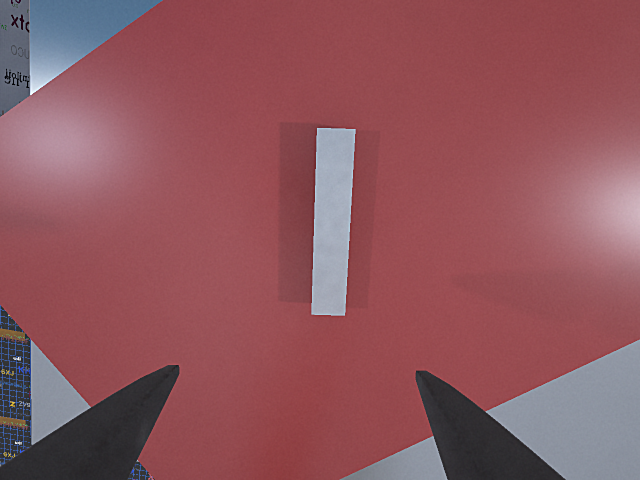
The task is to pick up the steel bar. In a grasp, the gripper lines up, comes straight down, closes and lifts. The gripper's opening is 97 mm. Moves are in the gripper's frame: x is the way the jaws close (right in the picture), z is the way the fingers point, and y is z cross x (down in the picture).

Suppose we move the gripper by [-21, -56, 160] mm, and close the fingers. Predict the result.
A finger hits the steel bar on the way in.

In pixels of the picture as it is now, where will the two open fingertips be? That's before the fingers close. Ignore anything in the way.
[225, 188] and [344, 191]

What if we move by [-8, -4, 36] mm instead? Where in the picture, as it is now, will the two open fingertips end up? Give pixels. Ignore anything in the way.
[190, 319] and [381, 323]

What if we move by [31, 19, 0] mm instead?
[256, 410] and [484, 415]

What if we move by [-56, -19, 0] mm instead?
[33, 325] and [278, 330]

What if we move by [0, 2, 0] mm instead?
[179, 373] and [415, 378]

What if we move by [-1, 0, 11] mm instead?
[185, 354] and [406, 359]

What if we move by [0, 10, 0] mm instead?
[181, 390] and [413, 395]

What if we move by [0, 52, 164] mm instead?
[254, 309] and [362, 311]

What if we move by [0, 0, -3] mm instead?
[176, 373] and [417, 378]
